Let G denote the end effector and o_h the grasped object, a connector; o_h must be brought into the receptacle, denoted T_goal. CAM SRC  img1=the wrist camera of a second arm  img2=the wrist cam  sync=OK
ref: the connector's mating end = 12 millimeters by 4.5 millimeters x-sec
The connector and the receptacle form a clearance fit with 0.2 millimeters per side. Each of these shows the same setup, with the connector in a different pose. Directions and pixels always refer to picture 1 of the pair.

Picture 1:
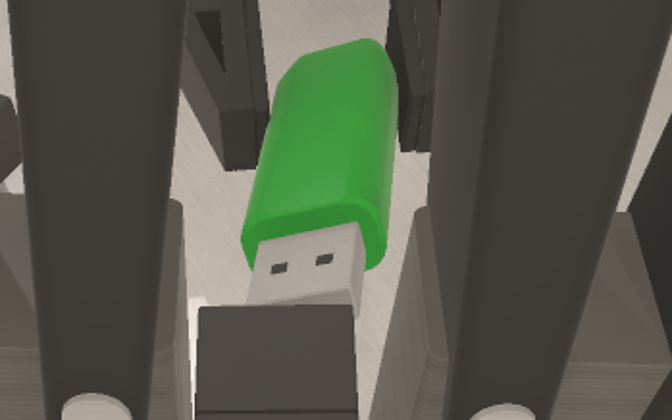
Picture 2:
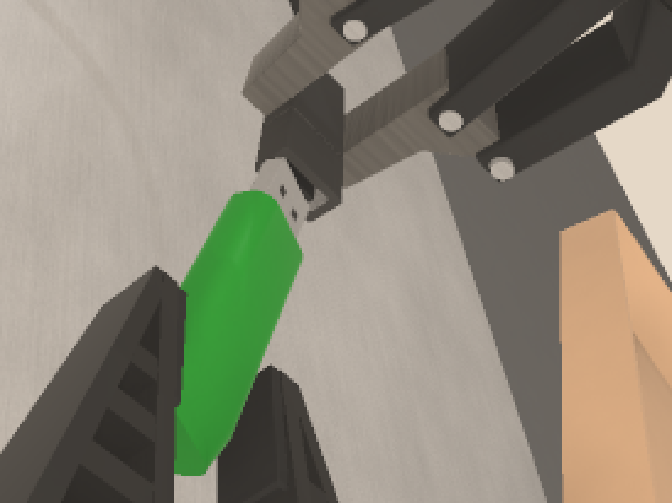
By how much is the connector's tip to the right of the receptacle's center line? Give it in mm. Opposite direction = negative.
2.9
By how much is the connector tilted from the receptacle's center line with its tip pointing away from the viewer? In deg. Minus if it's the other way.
-11.7
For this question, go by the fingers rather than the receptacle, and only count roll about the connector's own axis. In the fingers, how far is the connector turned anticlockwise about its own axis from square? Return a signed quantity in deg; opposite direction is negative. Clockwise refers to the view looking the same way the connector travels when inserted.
-14.5
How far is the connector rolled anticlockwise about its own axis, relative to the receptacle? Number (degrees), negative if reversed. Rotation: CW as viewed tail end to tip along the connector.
-17.7
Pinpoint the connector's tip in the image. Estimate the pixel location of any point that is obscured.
(301,312)
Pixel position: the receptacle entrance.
(275,332)

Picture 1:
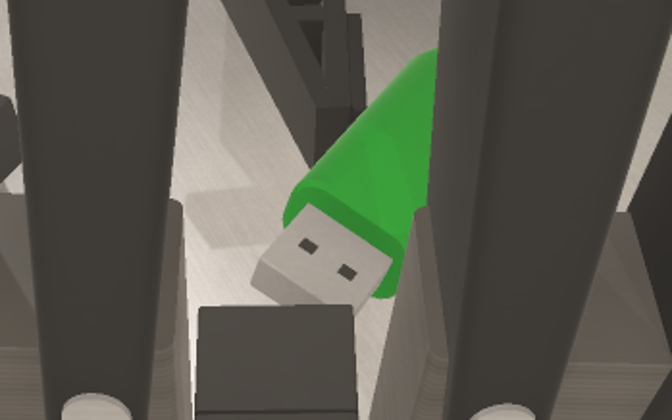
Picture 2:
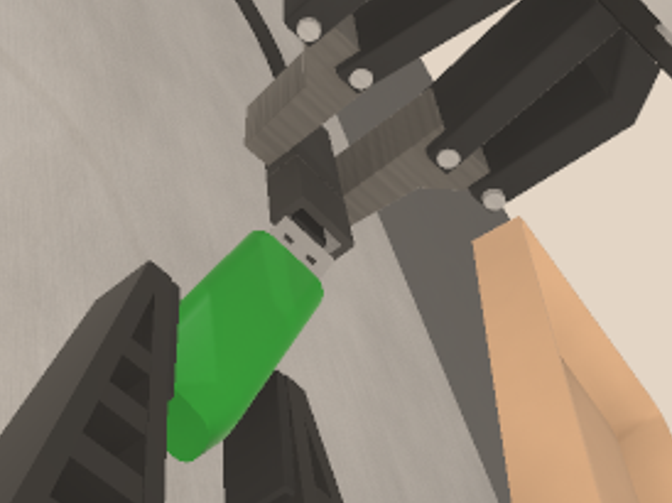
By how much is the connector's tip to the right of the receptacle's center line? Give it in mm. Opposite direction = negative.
2.5
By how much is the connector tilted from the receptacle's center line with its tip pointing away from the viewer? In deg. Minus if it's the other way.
-12.4
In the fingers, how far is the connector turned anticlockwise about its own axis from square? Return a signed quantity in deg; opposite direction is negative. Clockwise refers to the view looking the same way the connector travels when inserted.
20.4
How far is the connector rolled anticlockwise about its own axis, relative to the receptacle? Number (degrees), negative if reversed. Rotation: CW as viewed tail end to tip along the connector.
17.4
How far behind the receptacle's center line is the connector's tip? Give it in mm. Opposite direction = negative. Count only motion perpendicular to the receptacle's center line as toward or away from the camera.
0.8
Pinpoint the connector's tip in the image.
(298,301)
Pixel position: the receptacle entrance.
(275,332)
